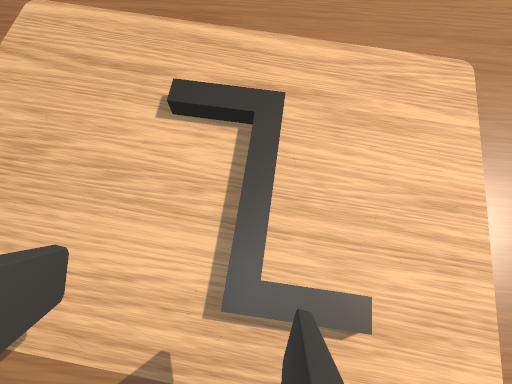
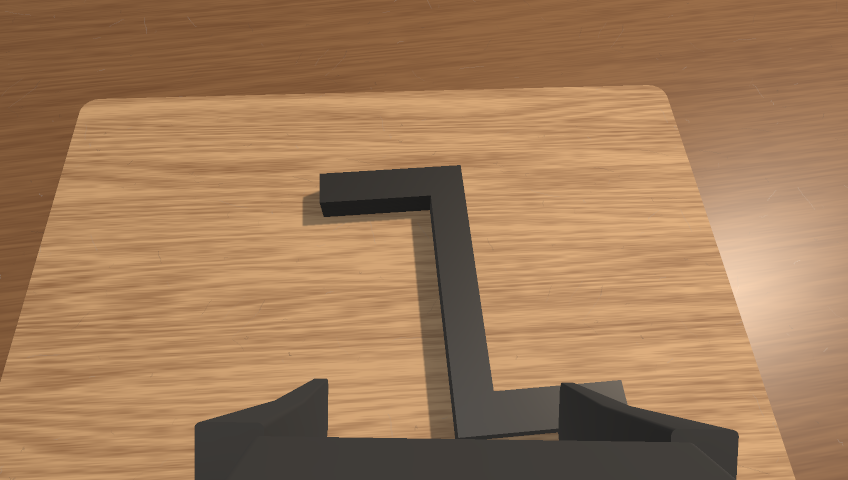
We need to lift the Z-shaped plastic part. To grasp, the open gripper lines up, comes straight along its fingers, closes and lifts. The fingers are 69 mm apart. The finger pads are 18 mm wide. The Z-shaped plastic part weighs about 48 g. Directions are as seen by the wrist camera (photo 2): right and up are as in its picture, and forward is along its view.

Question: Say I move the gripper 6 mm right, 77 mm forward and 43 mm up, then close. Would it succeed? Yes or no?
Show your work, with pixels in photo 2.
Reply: Open fingertips: (372, 254) and (528, 257)
Their height above the table: 19 mm
Way in: clear.
Between the pads: nothing. They close 1 mm short of it.
Answer: No
